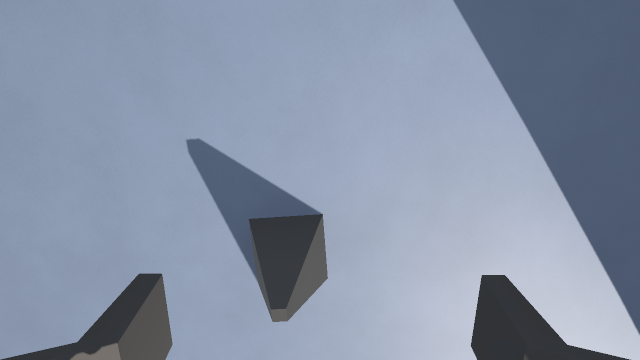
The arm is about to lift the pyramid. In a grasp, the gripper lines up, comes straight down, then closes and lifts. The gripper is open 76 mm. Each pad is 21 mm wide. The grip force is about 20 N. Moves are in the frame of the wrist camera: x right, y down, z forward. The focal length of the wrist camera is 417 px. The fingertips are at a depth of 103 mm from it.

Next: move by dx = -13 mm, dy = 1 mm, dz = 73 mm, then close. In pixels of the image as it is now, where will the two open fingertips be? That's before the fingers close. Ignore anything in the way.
[201, 258] and [381, 259]

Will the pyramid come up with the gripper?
Yes.
